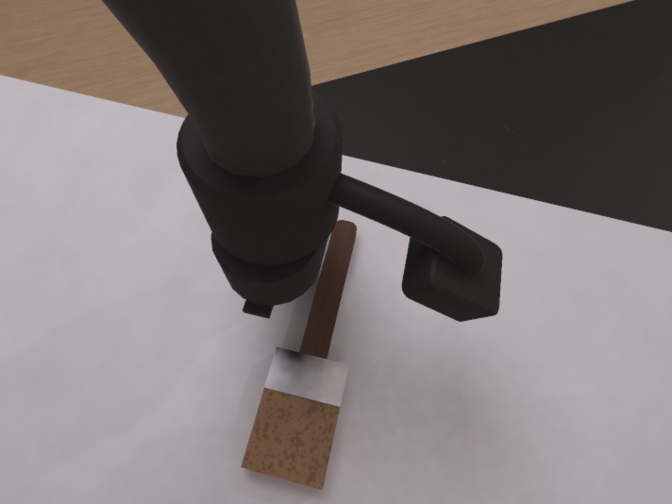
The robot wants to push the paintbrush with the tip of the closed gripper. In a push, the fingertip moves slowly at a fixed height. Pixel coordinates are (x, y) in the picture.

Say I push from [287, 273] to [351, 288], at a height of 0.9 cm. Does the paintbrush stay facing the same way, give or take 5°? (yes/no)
no

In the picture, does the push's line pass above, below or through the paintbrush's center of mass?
Above it

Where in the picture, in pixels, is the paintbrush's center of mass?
[312, 360]

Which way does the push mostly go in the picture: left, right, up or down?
right
